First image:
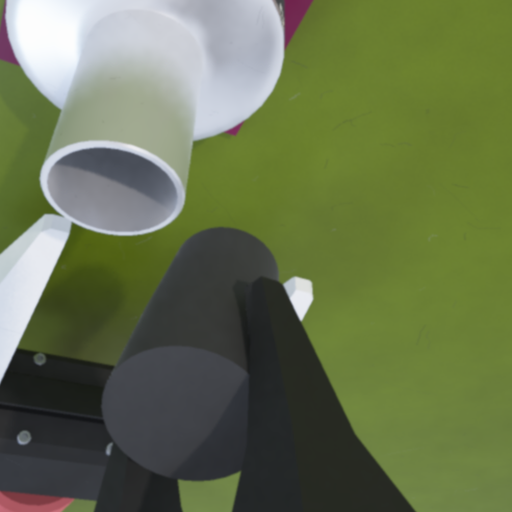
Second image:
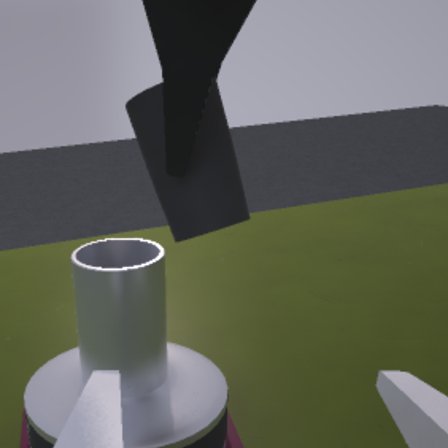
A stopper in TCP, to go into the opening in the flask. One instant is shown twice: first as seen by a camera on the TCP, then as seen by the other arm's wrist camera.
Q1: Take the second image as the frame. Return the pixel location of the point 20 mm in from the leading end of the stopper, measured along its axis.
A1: [193, 167]

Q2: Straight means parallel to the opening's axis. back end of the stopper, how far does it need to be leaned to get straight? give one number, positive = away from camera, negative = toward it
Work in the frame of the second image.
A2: -19°

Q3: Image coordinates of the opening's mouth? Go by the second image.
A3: [117, 252]

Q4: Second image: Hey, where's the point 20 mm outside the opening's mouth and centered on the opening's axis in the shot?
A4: [114, 191]

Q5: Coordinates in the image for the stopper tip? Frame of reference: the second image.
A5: [212, 231]

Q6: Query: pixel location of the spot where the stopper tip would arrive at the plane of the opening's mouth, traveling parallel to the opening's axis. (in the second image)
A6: [212, 253]

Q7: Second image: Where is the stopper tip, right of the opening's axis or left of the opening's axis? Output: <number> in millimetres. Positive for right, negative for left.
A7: +29.6

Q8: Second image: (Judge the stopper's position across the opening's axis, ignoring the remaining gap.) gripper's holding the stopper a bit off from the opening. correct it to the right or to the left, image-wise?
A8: to the left

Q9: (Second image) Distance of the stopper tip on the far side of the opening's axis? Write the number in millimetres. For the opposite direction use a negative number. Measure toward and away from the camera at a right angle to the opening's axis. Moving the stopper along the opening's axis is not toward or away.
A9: -3.2

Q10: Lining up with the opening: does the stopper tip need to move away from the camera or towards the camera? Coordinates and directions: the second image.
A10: away

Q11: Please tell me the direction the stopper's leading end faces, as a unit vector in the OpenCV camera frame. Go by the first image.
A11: [0.09, -0.38, 0.92]

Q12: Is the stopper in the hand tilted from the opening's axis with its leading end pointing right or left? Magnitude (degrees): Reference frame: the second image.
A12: right, 16°

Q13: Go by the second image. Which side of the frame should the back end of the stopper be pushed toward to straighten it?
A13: Right

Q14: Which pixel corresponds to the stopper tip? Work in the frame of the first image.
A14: [225, 274]

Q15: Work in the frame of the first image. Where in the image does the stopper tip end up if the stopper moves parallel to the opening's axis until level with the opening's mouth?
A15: [228, 247]

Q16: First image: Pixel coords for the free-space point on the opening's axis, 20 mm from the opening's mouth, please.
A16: [94, 272]

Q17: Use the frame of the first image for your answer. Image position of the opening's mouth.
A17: [112, 192]

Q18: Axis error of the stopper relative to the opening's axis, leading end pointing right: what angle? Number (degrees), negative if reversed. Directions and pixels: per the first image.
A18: +8

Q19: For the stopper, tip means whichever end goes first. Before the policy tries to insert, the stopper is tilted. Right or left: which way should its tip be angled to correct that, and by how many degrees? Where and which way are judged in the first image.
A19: Left, 8 degrees
